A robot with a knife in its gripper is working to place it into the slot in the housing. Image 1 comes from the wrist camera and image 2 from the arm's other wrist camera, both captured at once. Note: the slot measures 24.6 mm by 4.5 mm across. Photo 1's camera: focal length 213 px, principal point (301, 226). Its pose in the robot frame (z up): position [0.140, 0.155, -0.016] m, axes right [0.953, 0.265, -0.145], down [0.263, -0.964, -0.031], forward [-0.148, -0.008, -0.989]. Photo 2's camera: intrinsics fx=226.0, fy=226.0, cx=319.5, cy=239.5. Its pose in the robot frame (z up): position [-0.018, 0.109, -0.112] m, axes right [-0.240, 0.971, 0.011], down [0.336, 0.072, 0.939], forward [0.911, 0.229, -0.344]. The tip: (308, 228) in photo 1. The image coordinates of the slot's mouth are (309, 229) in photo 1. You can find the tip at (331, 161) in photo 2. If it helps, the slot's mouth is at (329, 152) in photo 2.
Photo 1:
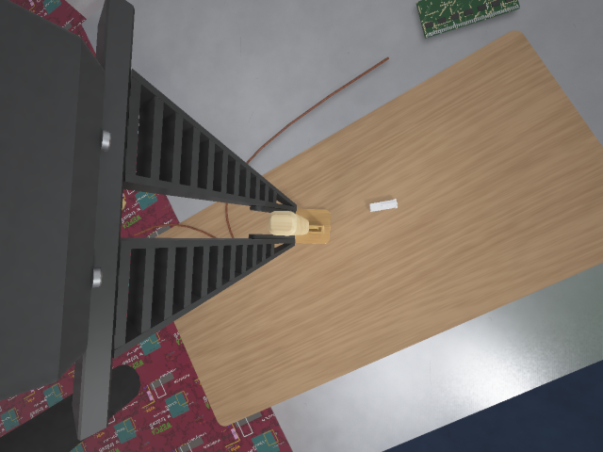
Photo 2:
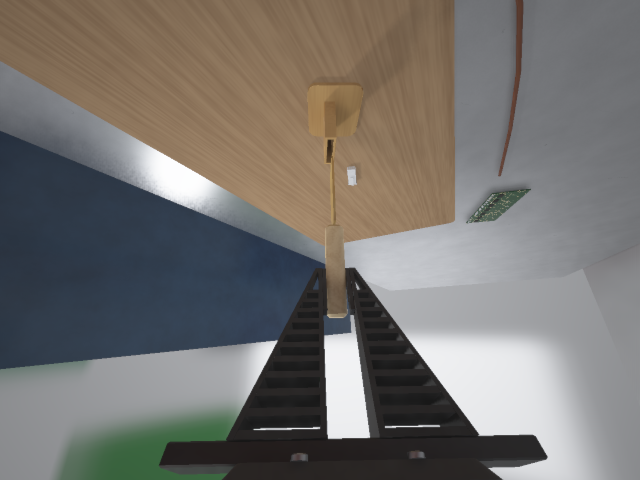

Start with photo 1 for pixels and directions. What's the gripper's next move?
It's lined up and straight, so push it straight in.
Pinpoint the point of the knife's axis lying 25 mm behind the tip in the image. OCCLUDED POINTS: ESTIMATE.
(304, 227)
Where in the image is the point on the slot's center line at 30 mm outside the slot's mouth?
(306, 228)
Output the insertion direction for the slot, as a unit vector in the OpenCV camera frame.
[0.14, 0.03, 0.99]
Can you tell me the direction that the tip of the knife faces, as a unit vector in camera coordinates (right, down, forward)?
[0.15, 0.03, 0.99]
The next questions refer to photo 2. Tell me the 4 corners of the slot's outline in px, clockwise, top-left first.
(327, 139), (333, 139), (331, 162), (326, 162)
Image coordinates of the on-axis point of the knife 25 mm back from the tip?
(332, 190)
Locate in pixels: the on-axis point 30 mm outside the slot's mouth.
(330, 185)
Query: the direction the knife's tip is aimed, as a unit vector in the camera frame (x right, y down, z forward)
[-0.01, -0.94, 0.34]
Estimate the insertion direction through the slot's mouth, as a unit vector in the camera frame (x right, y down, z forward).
[-0.01, -0.94, 0.34]
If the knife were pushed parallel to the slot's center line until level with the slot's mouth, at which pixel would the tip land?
(331, 151)
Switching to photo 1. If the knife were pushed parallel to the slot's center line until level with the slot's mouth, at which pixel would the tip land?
(309, 228)
